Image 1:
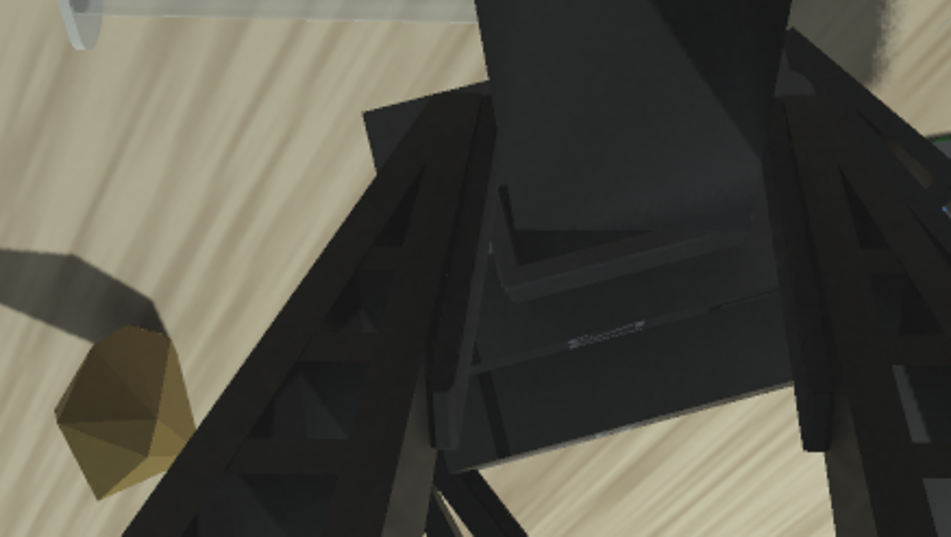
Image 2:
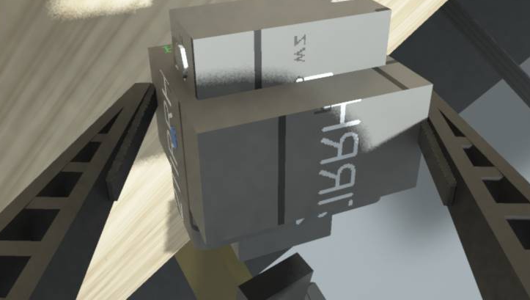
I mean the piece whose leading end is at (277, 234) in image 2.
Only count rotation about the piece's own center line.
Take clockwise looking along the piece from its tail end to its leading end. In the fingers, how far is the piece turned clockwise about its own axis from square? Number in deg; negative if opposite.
-24
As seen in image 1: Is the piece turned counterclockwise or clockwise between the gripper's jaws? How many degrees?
Clockwise, 24 degrees
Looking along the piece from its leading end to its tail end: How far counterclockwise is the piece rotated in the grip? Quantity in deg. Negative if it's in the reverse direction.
-24
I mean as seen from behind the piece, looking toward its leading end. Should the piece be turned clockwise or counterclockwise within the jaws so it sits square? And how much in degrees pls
Clockwise, 24 degrees
